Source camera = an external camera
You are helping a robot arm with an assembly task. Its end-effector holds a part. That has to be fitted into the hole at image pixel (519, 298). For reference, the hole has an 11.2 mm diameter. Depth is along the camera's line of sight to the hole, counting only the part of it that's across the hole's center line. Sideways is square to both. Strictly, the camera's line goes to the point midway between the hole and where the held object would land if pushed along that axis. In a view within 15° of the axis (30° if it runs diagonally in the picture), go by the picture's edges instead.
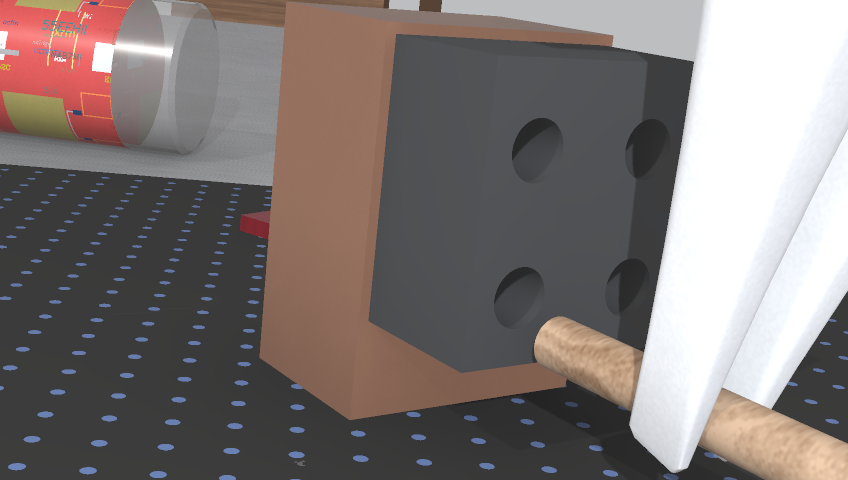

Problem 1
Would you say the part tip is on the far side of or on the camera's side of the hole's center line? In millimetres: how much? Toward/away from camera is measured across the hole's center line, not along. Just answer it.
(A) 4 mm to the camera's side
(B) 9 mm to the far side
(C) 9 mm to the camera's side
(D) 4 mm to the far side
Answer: B
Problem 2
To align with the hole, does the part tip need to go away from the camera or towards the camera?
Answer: Towards
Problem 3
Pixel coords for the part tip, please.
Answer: (555,342)
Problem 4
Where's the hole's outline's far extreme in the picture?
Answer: (540,308)
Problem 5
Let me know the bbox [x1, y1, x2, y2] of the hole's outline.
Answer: [493, 267, 544, 329]
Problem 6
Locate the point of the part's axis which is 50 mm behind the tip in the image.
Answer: (782,451)
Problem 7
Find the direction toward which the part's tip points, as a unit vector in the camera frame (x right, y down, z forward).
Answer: [-0.57, -0.25, 0.79]
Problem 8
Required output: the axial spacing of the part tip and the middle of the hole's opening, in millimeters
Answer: 4 mm
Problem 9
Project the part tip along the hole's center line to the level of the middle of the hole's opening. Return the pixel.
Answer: (541,335)
